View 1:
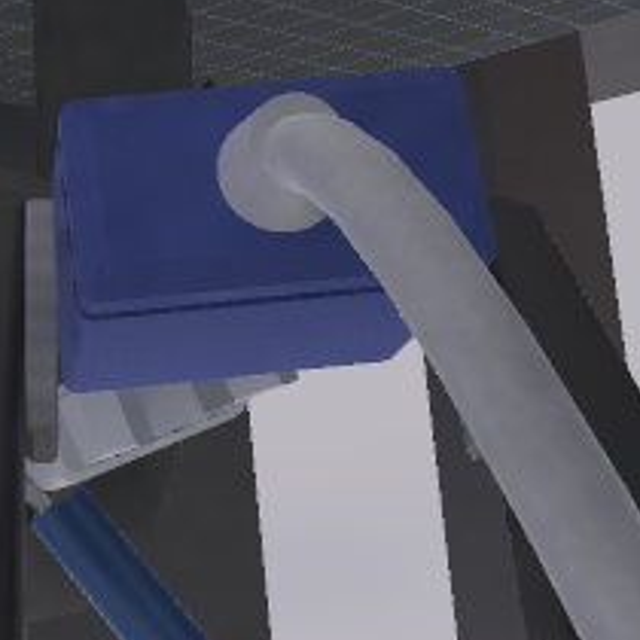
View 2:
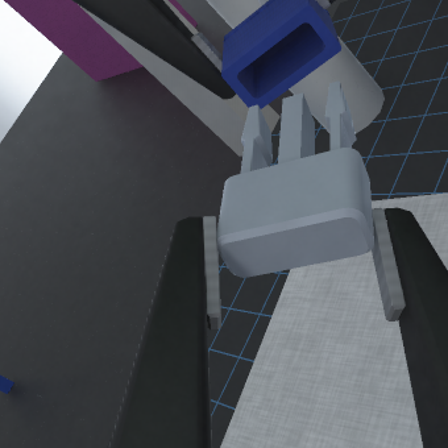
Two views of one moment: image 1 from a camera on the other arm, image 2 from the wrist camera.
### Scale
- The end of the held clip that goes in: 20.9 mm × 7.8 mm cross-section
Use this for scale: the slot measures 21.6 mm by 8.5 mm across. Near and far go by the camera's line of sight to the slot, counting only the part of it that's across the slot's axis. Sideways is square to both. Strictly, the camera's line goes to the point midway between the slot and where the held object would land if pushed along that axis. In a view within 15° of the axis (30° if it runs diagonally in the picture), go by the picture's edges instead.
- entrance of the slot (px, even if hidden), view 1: [219, 294]
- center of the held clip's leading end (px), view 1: [205, 376]
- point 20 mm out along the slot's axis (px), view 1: [191, 352]
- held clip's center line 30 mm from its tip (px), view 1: [125, 411]
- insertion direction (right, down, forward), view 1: [0.04, -0.32, -0.95]
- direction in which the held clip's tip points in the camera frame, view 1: [0.23, -0.24, -0.94]
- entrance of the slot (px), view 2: [280, 61]
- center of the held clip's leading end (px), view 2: [299, 109]
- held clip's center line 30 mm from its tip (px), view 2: [294, 212]
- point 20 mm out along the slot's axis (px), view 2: [284, 94]
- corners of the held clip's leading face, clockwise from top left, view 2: [248, 107], [339, 80], [350, 112], [262, 136]
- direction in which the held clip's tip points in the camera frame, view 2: [0.12, -0.70, 0.70]
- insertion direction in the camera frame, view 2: [0.04, -0.56, 0.83]
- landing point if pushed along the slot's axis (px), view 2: [289, 54]
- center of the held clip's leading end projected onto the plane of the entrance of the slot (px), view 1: [253, 291]
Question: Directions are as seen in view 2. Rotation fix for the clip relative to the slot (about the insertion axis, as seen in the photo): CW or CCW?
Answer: CCW
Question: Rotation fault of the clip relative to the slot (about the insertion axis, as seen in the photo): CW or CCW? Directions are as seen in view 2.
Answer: CW
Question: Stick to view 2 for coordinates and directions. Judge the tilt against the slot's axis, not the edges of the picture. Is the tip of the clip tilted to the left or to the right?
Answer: The tip is tilted to the right.
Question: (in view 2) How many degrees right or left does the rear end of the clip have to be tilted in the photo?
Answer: 7° right.
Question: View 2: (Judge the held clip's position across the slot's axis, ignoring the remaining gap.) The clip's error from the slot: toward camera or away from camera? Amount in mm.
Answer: Toward camera, 1.3 mm.
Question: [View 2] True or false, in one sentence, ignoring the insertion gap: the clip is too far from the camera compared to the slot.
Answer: False, it is not too far from the camera.
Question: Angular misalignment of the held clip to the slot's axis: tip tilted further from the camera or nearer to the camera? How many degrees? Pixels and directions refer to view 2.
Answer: nearer, 10°
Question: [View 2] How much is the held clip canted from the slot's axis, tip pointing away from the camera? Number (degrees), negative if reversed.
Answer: -10
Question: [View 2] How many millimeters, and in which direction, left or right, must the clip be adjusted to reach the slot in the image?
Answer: 2.5 mm, left
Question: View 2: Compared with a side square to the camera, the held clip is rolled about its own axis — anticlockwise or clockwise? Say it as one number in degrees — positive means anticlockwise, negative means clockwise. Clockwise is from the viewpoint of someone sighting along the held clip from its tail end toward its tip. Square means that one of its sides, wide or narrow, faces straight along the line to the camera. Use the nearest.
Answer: 21
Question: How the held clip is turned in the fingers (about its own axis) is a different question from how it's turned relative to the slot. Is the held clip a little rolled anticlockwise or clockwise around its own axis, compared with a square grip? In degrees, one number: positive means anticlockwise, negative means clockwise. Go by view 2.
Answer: 22
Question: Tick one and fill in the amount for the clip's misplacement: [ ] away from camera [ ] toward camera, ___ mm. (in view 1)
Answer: Away from camera, 1.6 mm
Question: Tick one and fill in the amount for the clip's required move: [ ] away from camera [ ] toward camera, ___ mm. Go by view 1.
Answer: Toward camera, 1.6 mm
